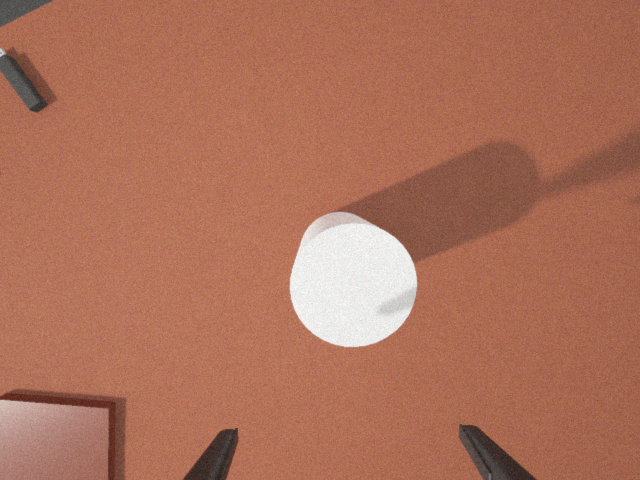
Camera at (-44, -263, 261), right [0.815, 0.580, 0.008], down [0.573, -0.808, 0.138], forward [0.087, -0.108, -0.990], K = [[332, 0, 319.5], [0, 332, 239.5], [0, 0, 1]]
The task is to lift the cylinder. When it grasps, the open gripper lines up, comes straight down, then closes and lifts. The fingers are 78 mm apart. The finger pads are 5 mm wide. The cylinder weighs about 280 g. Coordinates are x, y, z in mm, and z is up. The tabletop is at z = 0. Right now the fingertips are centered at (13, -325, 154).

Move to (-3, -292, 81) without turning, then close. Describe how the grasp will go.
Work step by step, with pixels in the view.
Open fingertips: (277, 281) and (417, 278)
Their height above the table: 81 mm
Way in: clear.
The fingers overlap it by 21 mm from their tips.
Width at the pads: 62 mm
Once gripped, the pads press on it head-on.
Weight: about 280 g
Center of mass: (344, 264), 2 mm horizontally from the middle of where it's gripped
The pads can hold that.
Answer: It's held firmly, and lifts cleanly.
